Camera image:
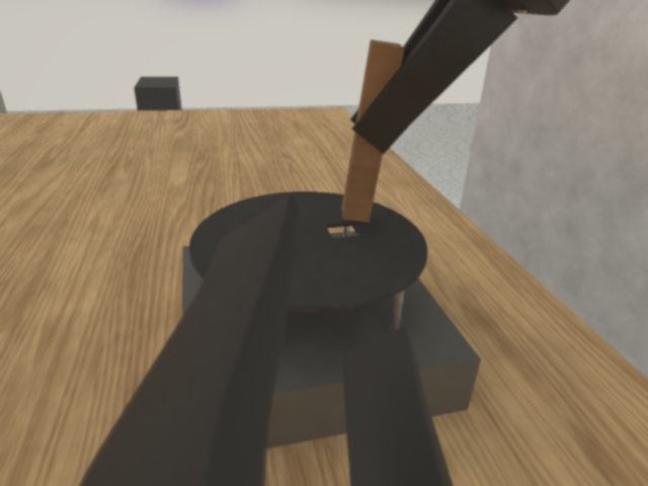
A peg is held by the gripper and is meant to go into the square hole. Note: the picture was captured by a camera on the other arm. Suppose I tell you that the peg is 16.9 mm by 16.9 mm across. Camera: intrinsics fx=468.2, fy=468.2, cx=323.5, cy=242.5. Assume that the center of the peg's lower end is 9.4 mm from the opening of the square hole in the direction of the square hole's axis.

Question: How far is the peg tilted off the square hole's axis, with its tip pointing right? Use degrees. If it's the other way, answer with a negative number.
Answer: -5.7

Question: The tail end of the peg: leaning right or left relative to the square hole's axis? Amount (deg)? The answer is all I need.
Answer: 5.7° right
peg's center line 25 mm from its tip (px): (361, 179)
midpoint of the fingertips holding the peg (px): (366, 136)
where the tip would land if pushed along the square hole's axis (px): (354, 228)
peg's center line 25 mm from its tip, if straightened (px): (357, 178)

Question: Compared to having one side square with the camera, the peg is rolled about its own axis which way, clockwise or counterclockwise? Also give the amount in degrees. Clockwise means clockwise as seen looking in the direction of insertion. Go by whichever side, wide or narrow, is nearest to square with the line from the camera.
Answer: 7.4° counterclockwise

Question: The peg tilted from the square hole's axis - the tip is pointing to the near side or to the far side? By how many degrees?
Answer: 0.1° to the far side
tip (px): (354, 215)

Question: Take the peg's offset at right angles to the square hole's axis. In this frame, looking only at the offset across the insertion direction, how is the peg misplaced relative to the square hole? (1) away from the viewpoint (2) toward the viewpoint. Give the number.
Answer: 1

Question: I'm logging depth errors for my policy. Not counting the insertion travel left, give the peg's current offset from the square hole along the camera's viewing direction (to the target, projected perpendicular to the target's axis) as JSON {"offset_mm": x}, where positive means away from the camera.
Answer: {"offset_mm": 2.5}

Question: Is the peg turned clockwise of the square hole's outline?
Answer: Yes.

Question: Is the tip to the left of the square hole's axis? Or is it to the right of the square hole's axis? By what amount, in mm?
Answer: 7.2 mm right

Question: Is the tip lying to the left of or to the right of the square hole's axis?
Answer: right
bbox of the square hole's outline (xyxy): [325, 221, 360, 236]
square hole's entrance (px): (342, 229)
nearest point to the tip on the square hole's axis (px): (343, 216)
